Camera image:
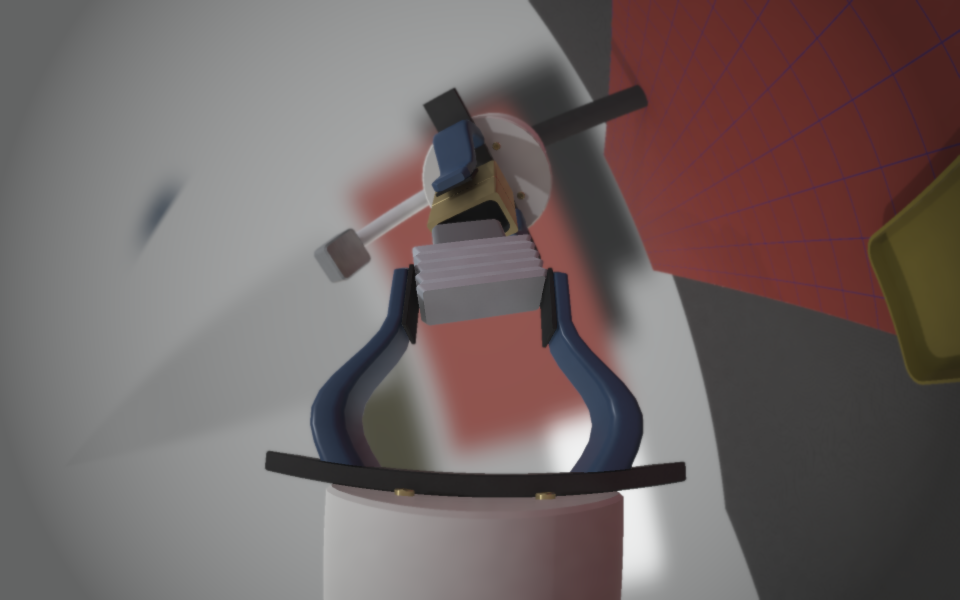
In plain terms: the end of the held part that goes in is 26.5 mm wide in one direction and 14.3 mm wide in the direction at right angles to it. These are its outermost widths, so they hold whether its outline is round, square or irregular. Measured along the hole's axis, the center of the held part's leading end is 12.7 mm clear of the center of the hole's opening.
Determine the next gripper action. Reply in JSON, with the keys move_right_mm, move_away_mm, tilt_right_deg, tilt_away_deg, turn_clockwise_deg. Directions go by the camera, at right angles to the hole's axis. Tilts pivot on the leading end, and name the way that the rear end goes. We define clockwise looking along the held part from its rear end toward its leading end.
{"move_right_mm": 2.4, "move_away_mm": 4.0, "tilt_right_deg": -12, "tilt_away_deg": -3, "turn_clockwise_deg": -29}
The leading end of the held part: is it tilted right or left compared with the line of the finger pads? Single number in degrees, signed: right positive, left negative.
-13
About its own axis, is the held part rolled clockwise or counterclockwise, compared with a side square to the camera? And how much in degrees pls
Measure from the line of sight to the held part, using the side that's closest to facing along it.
13 degrees clockwise
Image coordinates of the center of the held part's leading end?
x=466, y=236
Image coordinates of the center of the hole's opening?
x=472, y=227
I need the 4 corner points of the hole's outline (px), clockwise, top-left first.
x=432, y=226, x=494, y=197, x=513, y=229, x=453, y=255
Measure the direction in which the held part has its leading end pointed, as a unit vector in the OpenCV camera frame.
[-0.20, -0.72, 0.66]
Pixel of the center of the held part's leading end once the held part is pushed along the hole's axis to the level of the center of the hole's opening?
x=467, y=219
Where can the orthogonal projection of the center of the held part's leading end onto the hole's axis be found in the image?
x=471, y=244
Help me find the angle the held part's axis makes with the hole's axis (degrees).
13
